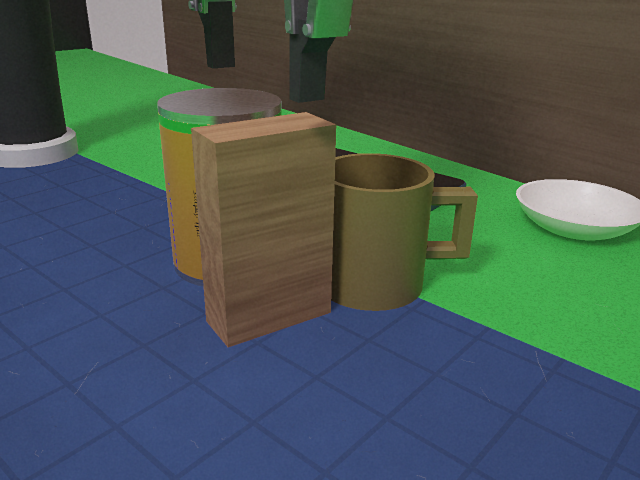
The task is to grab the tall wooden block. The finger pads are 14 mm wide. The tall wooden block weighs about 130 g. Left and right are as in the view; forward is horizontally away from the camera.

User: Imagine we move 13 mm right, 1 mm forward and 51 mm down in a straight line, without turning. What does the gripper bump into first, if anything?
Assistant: The can
